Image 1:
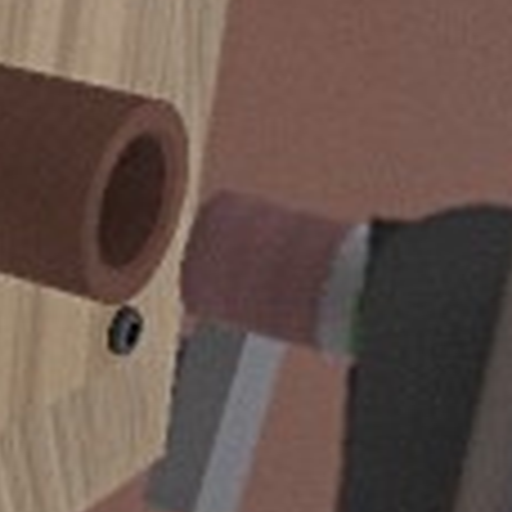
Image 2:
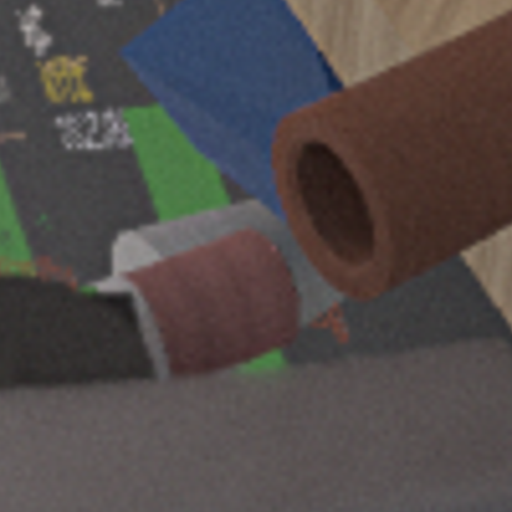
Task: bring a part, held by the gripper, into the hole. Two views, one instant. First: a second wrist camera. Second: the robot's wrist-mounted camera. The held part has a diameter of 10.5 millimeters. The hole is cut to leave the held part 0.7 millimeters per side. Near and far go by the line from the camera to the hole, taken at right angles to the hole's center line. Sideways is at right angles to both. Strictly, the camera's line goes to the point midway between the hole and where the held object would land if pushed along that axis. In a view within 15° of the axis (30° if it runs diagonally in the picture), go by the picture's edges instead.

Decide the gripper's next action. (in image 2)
Tilt the part's rear end 3 deg down in the image, pivoting on its tip. Shift the part 3.9 mm up in the image and 2.3 mm farther from the camera. Then slide it straight in.
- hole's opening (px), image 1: (138, 203)
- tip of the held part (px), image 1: (205, 250)
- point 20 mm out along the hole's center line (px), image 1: (355, 261)
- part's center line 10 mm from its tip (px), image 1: (320, 283)
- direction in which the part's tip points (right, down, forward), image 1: [-0.95, -0.29, 0.10]
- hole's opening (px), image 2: (329, 207)
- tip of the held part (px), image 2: (269, 285)
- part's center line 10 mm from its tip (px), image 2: (159, 328)
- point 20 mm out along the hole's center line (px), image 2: (121, 300)
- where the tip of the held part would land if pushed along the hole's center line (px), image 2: (359, 242)
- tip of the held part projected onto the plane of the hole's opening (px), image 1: (110, 225)
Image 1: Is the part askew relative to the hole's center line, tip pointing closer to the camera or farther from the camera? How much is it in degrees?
closer, 3 deg
